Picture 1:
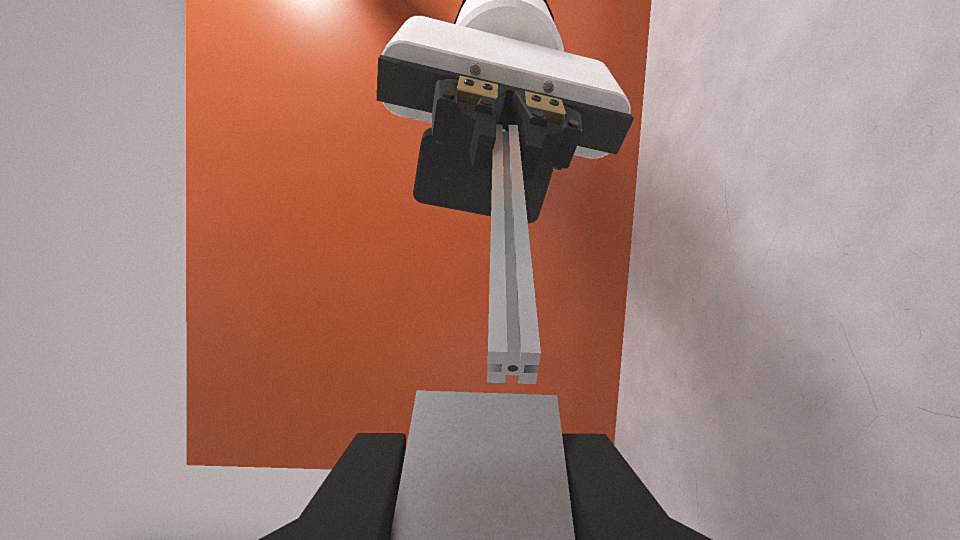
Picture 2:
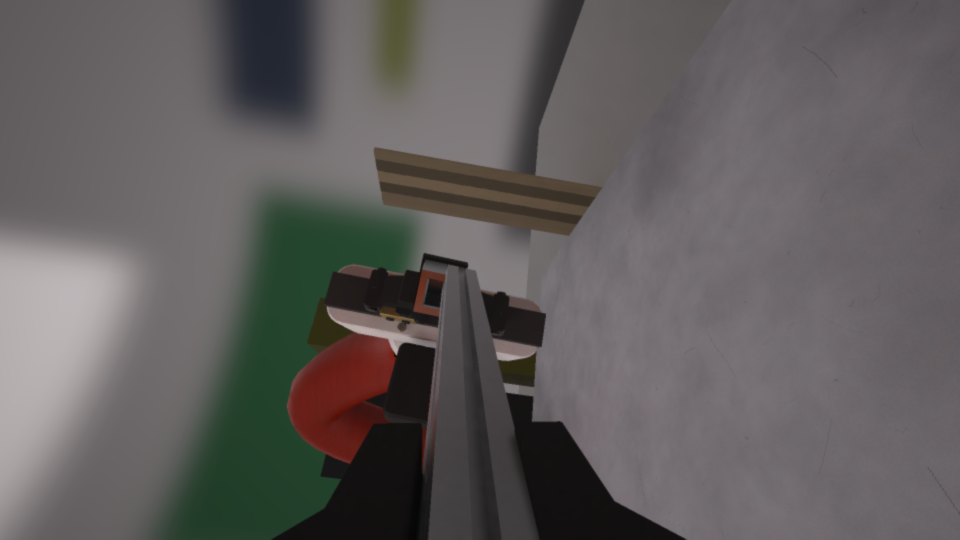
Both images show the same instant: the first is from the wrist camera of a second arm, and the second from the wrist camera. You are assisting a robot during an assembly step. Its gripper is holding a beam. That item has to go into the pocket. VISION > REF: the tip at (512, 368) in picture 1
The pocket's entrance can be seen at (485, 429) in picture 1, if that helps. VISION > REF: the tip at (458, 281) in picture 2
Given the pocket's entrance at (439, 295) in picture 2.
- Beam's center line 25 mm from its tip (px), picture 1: (509, 283)
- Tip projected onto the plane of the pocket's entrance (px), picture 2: (458, 269)

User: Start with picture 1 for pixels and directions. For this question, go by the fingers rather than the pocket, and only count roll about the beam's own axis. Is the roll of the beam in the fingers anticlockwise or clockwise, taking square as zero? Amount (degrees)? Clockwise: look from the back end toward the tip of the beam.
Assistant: 12 deg clockwise
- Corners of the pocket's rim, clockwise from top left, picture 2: (429, 279), (455, 285), (449, 310), (423, 304)

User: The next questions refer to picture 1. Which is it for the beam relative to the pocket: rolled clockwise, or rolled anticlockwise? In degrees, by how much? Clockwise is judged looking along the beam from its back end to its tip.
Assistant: 0 deg
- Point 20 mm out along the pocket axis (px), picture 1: (488, 323)
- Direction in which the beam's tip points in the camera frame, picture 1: [-0.03, 0.64, -0.77]
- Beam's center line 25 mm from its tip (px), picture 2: (459, 301)
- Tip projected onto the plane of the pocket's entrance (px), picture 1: (515, 469)

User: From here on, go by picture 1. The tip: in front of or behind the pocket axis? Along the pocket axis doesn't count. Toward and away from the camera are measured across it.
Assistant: Behind

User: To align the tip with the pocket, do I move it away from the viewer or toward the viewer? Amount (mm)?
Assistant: 12 mm toward
